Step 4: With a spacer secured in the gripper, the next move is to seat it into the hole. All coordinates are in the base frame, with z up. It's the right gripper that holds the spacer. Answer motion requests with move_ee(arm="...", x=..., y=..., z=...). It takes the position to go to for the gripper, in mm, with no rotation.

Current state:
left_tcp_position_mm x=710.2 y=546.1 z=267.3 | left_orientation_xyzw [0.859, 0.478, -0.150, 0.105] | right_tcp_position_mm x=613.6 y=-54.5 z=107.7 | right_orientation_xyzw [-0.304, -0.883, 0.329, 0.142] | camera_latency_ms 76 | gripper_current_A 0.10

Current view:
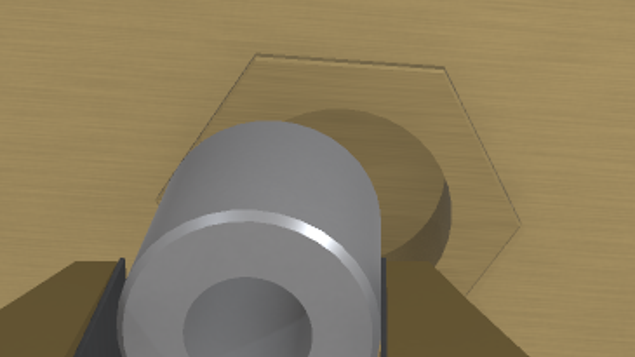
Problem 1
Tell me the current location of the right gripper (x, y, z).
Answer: x=613.6 y=-54.5 z=107.7
